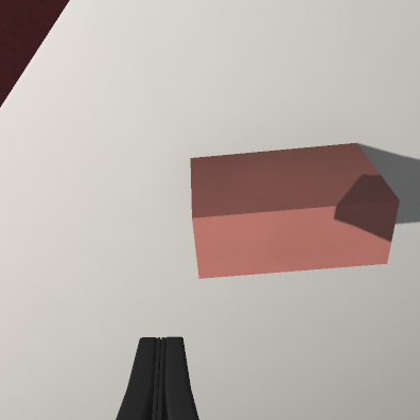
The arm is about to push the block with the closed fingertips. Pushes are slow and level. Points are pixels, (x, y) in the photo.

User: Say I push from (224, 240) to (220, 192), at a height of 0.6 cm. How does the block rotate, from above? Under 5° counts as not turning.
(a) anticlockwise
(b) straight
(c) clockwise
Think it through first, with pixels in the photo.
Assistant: In the photo, it goes mostly up.
The center of mass is at (282, 207). Projected to the push's height, it's at (274, 183).
The push's line passes left of the center of mass.
Pushing up, left of the center of mass, turns it clockwise.
Answer: c
